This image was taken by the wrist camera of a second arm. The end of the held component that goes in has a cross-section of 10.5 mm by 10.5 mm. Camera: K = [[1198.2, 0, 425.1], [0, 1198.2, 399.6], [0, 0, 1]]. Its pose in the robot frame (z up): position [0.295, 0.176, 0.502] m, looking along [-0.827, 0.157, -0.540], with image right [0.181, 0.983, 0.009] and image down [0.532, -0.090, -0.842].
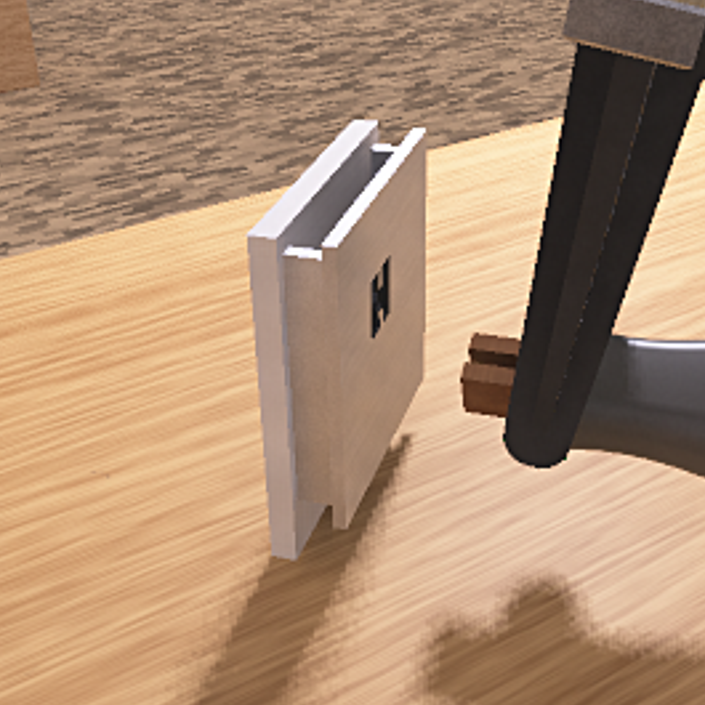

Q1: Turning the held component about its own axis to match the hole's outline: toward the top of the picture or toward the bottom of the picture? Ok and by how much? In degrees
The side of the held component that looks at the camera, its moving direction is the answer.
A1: up, 22°
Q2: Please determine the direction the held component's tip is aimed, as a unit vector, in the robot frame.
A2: [-0.42, -0.91, 0.00]
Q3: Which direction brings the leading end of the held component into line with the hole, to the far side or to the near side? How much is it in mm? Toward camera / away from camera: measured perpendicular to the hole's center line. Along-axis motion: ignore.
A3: near side, 3 mm
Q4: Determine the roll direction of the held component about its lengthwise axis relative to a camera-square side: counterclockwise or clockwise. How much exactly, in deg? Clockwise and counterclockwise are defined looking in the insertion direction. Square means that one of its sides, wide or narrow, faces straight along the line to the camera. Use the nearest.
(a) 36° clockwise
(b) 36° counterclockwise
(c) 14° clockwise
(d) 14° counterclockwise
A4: a
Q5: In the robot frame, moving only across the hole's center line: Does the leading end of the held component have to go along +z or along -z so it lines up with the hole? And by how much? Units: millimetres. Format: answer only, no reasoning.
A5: +z, 11 mm
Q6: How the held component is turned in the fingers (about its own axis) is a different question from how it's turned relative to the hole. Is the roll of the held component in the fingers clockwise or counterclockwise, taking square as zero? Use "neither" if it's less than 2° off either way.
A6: counterclockwise
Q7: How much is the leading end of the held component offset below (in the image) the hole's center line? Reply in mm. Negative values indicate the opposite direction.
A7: 11
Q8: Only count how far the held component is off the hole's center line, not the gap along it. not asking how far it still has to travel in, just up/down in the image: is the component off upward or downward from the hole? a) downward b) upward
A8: a
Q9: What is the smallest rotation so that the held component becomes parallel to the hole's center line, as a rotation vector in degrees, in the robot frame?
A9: [0, 0, 0]
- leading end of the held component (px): (468, 372)
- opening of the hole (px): (380, 297)
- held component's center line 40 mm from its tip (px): (689, 404)
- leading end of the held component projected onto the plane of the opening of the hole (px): (376, 359)
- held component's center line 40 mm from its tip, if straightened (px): (688, 404)
